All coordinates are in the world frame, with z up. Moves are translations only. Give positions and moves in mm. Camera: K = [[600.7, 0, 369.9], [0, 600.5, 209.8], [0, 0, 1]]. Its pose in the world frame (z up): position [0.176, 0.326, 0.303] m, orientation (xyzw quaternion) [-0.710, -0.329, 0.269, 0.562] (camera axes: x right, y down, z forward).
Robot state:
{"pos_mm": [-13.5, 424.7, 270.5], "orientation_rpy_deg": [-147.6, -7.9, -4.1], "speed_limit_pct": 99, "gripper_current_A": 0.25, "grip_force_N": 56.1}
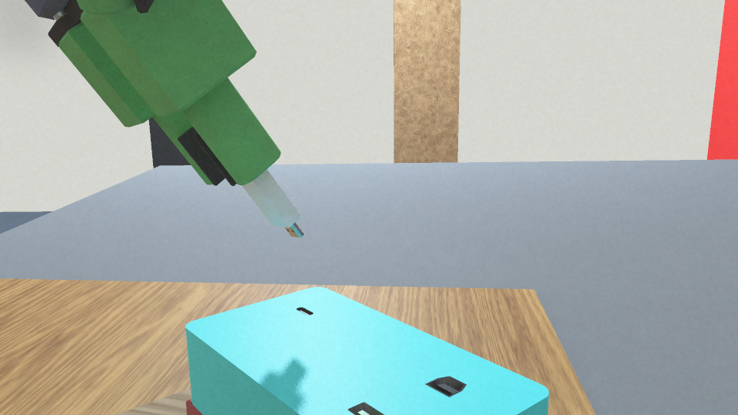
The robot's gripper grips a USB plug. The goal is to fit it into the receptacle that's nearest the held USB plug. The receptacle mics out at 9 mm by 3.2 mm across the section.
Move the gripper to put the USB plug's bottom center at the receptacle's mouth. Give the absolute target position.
[-7.5, 422.6, 242.7]
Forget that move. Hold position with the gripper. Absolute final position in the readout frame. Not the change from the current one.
[-13.5, 424.7, 270.5]
